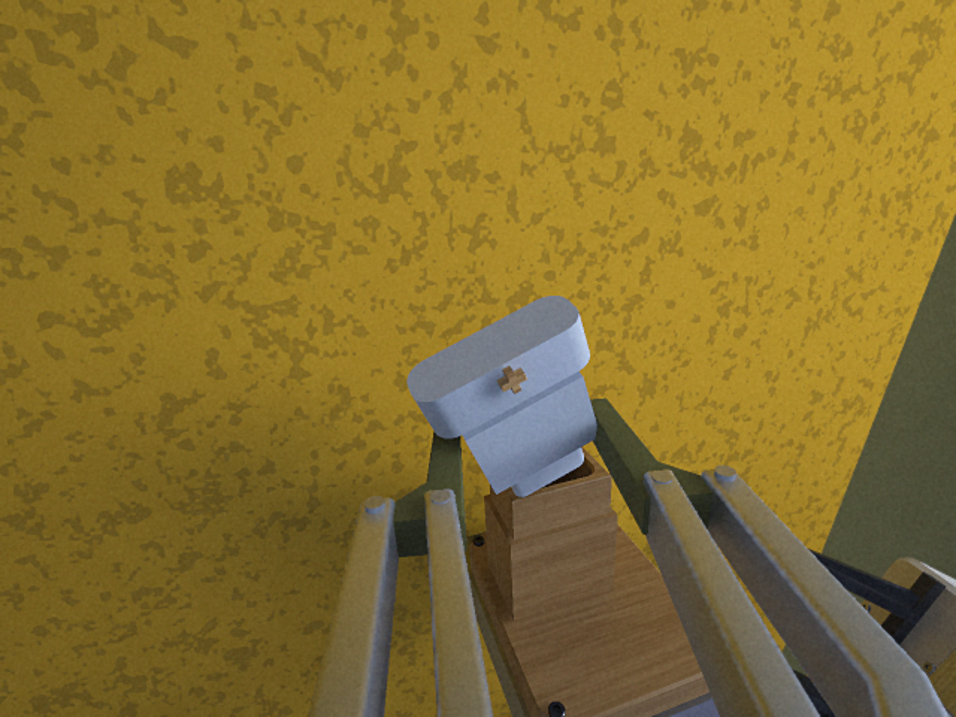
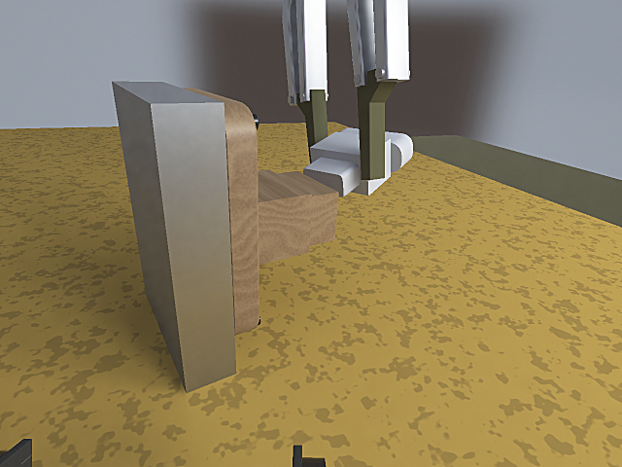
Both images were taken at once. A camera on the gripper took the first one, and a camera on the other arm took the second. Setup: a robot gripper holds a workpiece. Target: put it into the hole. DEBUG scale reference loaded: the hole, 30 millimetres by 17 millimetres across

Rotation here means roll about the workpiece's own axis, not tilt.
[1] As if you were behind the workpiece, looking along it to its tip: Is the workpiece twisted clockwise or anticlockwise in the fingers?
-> anticlockwise
